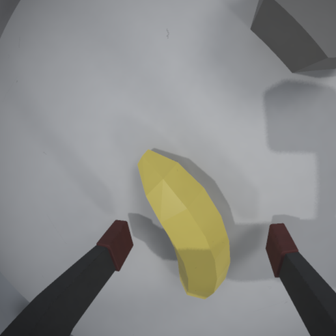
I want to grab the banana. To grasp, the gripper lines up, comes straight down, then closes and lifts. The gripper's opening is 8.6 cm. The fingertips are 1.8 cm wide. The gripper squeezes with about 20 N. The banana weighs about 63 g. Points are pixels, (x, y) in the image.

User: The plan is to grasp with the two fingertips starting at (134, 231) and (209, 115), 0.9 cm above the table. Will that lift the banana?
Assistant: Yes.
